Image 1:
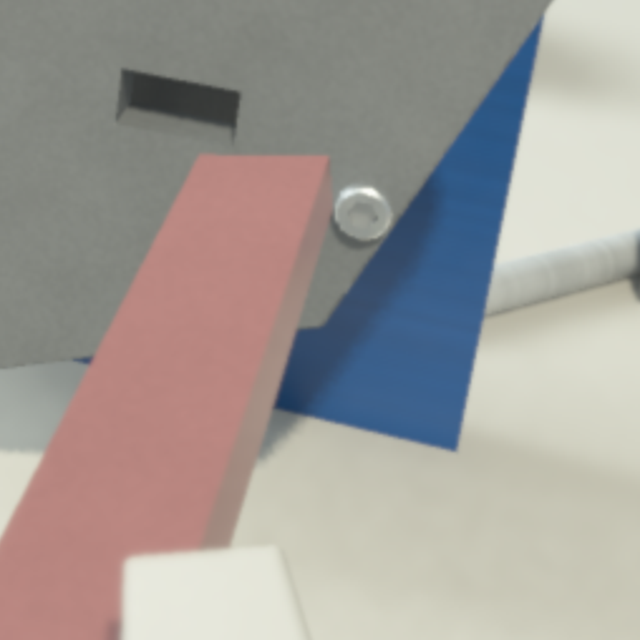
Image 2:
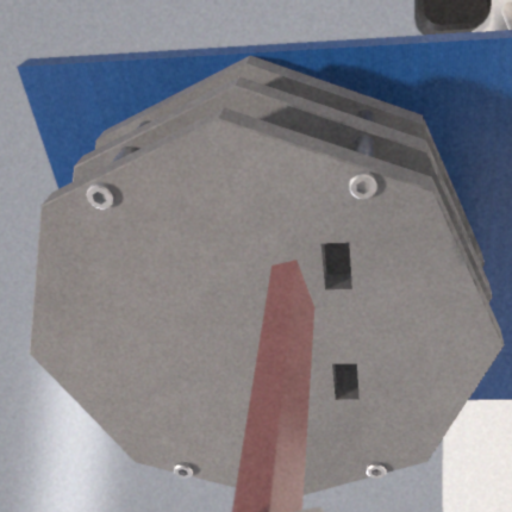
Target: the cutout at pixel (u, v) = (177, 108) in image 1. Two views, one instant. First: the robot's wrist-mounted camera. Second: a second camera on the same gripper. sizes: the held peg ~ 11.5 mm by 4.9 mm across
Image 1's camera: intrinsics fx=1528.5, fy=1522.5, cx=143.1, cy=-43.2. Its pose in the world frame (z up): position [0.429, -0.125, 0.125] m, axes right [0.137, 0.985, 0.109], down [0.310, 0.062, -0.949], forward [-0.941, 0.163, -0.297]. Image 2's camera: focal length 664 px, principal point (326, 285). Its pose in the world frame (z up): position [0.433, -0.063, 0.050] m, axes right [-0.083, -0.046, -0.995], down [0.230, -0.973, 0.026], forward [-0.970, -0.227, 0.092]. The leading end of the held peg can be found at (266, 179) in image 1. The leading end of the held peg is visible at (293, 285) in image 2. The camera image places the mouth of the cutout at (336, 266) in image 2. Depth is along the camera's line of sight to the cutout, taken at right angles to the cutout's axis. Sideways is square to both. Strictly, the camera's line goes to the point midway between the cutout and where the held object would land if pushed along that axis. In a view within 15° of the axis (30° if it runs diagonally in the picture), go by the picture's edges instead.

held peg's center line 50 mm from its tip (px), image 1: (113, 554)
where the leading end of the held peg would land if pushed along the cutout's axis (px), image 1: (309, 78)
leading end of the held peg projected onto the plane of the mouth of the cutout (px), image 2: (305, 217)
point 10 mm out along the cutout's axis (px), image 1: (154, 143)
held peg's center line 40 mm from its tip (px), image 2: (276, 449)

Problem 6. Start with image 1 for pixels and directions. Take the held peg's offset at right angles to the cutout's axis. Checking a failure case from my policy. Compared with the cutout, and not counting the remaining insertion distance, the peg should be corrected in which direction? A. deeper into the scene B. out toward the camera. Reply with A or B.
A

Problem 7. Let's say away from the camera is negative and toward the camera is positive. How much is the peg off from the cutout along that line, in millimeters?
+10.1 mm
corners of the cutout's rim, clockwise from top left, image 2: (320, 243), (349, 242), (352, 289), (325, 289)

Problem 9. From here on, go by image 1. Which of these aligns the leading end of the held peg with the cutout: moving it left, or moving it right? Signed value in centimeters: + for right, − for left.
-1.07
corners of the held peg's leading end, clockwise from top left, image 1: (205, 157), (325, 158), (328, 201), (209, 199)
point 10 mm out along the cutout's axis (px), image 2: (334, 292)

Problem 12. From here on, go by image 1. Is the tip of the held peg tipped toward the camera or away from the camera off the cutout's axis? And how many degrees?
toward, 2.0°

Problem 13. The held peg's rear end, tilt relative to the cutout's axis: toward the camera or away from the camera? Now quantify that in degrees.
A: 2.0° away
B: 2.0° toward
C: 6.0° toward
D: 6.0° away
A

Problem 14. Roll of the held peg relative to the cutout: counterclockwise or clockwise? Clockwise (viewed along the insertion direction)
counterclockwise

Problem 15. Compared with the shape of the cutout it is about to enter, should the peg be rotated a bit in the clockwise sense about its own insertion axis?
Yes
